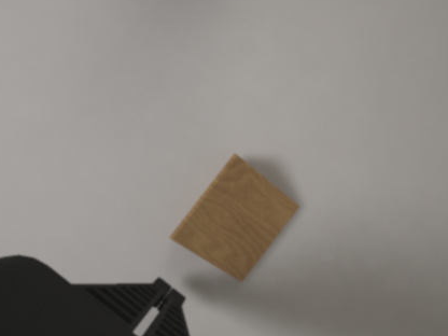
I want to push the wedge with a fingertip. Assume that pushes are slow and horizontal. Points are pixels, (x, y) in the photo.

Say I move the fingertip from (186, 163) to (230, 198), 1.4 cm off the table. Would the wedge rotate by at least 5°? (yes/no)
yes
